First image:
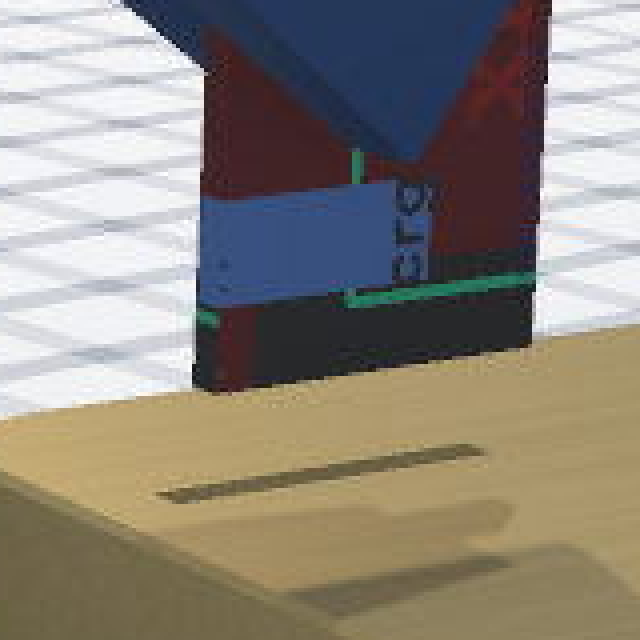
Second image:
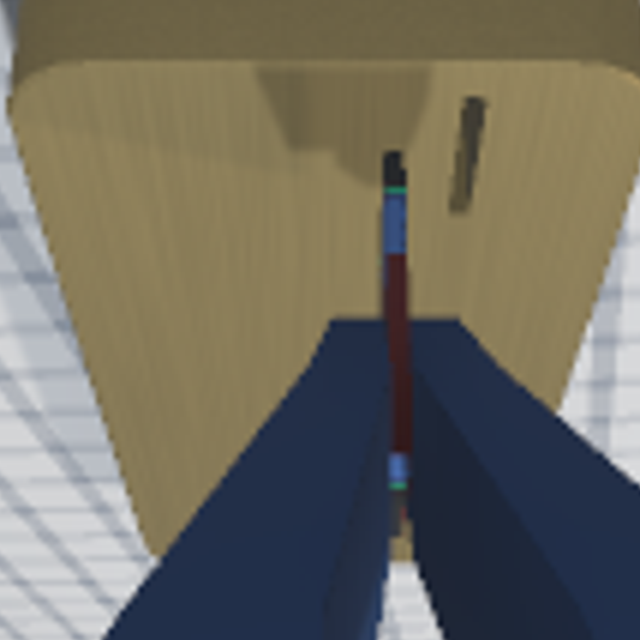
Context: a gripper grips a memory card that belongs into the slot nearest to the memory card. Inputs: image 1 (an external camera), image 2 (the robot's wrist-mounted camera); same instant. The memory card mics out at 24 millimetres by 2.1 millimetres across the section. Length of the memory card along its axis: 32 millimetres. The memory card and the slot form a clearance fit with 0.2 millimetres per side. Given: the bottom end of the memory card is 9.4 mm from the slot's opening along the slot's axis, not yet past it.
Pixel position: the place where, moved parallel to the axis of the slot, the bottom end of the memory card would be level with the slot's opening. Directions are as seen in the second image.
x=389, y=136

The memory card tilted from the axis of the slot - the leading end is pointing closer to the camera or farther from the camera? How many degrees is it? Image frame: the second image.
0.0 degrees

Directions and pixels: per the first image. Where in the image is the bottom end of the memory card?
x=365, y=367

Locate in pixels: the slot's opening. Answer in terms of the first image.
x=325, y=473

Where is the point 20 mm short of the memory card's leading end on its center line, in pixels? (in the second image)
x=395, y=386

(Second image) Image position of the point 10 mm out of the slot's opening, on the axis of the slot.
x=470, y=238

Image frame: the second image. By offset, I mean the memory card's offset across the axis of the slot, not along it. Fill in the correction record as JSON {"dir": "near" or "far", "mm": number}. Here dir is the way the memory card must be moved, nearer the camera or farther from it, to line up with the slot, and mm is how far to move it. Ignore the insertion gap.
{"dir": "far", "mm": 5}

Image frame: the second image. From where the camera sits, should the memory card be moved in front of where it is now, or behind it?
behind

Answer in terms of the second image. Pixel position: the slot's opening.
x=466, y=159

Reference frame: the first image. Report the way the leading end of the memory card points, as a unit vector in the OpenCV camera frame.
[-0.01, 0.98, 0.20]

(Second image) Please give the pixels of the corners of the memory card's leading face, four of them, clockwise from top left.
x=383, y=151, x=404, y=151, x=397, y=265, x=378, y=265

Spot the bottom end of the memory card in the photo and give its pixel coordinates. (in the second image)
x=390, y=212

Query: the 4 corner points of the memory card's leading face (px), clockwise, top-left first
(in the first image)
x=192, y=388, x=507, y=340, x=531, y=348, x=214, y=396

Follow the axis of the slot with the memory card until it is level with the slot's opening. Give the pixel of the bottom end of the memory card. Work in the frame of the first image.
x=357, y=520

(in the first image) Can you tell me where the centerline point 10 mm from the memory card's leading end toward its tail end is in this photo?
x=373, y=202
